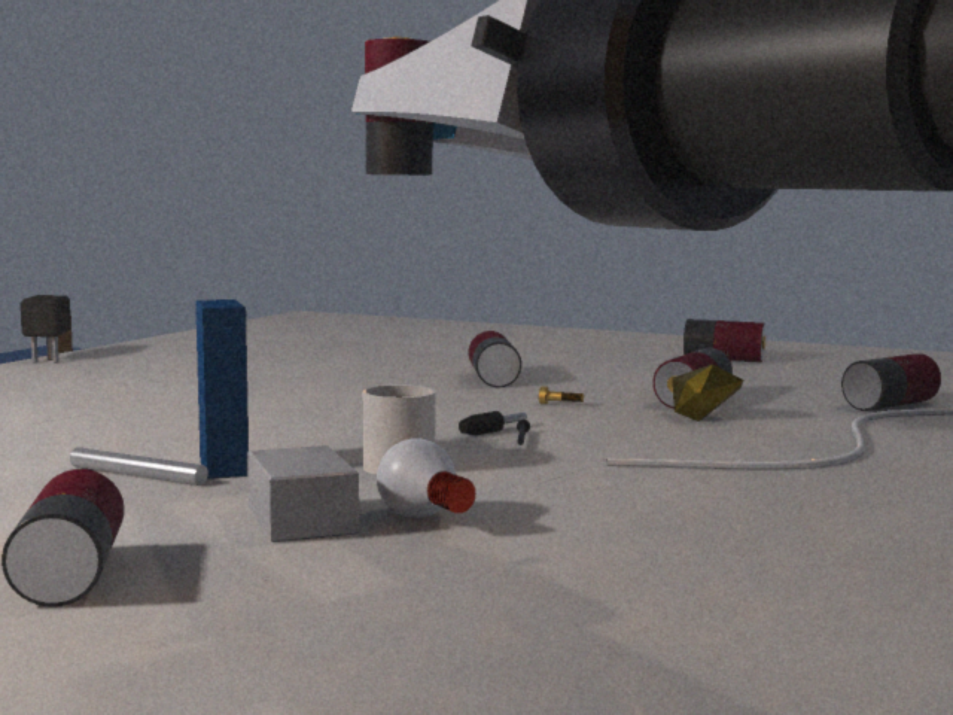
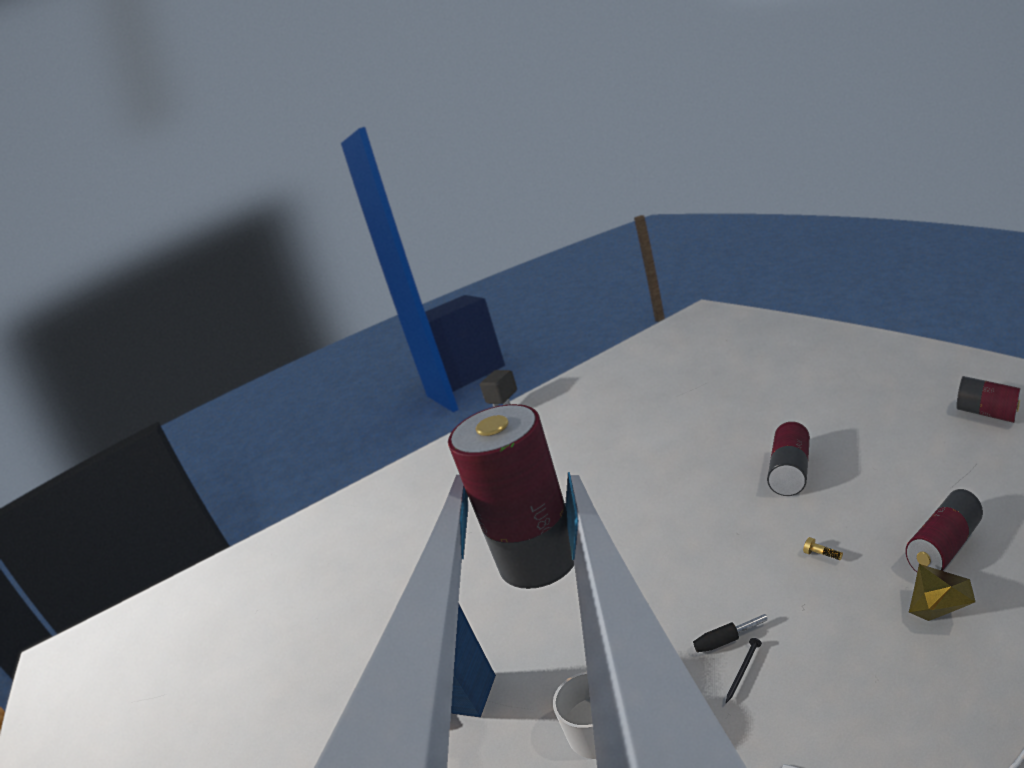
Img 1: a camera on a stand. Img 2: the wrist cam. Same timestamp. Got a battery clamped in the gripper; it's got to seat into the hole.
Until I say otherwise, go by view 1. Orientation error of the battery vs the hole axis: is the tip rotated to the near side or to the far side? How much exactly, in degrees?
far side, 1 deg

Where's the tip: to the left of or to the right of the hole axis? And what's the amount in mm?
0.0 mm
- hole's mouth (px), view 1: [399, 391]
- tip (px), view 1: [399, 175]
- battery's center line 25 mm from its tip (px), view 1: [399, 108]
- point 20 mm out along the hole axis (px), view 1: [399, 341]
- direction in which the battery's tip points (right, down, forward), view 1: [-0.01, 0.99, 0.17]
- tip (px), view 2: [538, 559]
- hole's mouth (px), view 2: [586, 698]
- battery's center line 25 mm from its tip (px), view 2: [517, 499]
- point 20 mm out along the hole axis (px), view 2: [577, 673]
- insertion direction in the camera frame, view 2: [0.27, 0.88, 0.39]
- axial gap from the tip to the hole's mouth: 85.0 mm
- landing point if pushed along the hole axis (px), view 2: [586, 698]
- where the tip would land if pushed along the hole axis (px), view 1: [399, 391]
